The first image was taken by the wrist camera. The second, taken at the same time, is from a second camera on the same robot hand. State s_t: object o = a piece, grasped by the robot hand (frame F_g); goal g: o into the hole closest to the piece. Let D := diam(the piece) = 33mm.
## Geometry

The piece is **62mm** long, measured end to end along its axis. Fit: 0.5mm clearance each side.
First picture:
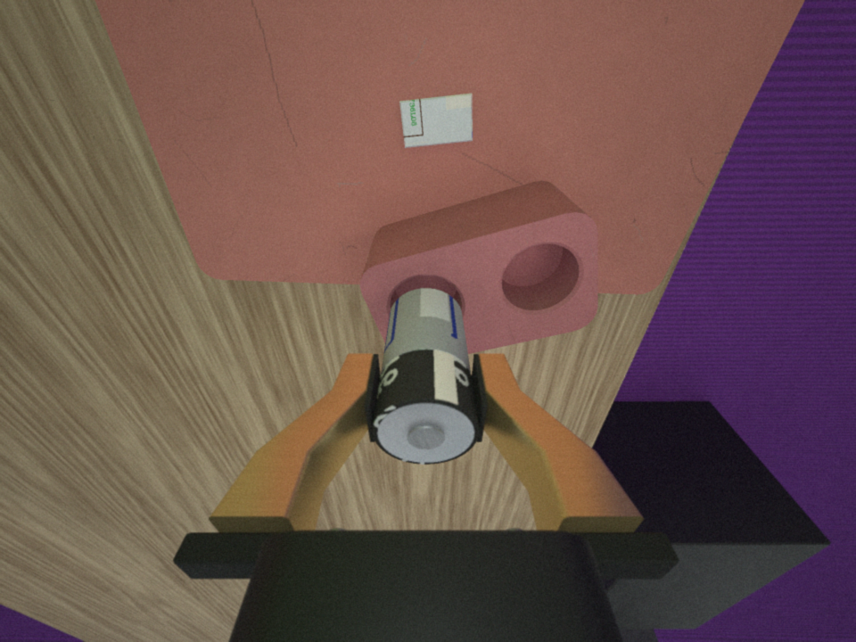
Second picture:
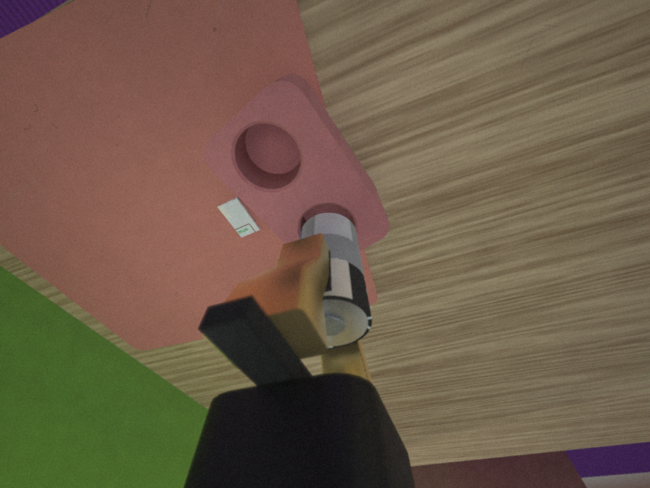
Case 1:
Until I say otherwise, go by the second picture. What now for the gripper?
It's lined up and straight, so slide it straight in.
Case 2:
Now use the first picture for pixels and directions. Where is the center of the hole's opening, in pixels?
[425, 308]
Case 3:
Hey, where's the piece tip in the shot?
[425, 319]
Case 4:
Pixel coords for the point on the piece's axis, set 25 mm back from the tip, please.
[425, 356]
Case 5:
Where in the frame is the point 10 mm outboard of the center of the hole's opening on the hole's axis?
[425, 321]
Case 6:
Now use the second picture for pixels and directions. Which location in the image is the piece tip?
[328, 236]
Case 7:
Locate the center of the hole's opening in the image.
[327, 229]
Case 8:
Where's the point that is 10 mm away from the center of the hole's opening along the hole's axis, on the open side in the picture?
[327, 239]
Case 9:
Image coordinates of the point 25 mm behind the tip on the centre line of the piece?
[329, 264]
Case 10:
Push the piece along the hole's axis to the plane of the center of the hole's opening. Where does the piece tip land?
[328, 229]
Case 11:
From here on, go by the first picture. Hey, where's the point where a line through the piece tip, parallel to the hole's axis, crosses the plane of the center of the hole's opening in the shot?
[425, 309]
